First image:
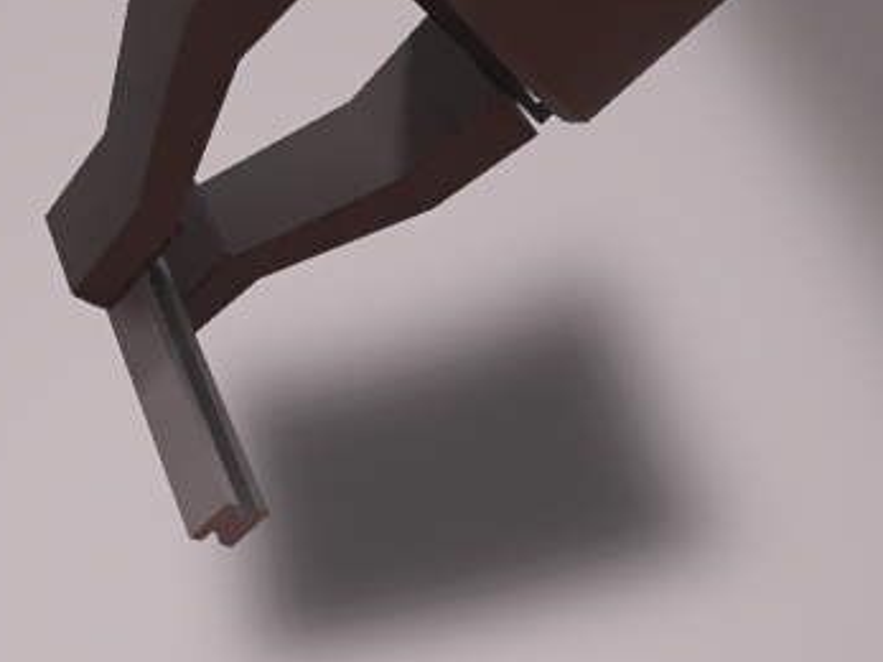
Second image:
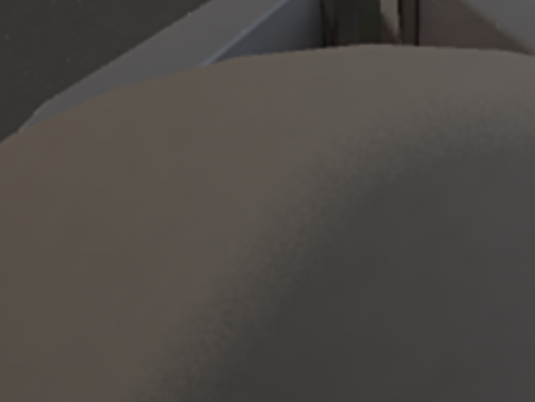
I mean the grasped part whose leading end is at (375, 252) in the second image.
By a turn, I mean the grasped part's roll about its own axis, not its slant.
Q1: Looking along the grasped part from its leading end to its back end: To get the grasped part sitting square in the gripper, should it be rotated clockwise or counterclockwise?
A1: Clockwise
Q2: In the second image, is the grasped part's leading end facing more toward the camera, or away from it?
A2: Away
